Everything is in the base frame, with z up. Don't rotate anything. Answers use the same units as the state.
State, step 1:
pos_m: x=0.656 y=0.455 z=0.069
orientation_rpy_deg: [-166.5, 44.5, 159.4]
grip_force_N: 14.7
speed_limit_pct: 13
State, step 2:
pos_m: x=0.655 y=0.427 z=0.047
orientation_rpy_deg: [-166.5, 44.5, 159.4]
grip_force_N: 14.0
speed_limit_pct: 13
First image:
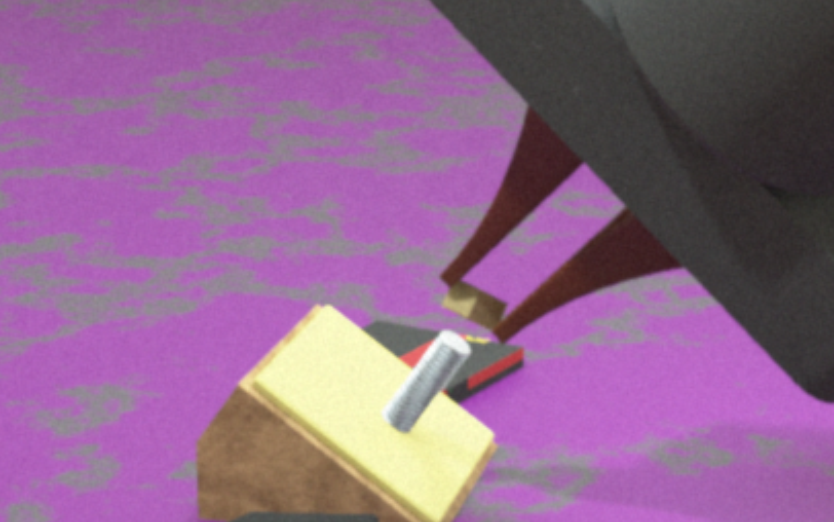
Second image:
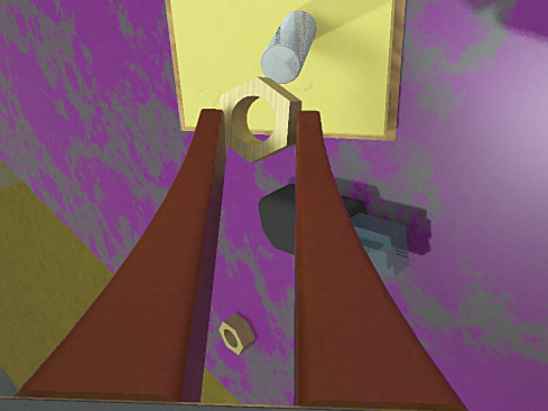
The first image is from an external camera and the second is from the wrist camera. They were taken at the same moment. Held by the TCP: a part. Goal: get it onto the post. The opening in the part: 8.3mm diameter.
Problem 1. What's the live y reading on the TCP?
0.427 m
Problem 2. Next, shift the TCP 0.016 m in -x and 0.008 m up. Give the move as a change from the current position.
x=-0.016 y=0.000 z=0.008
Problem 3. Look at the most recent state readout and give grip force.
14.0 N
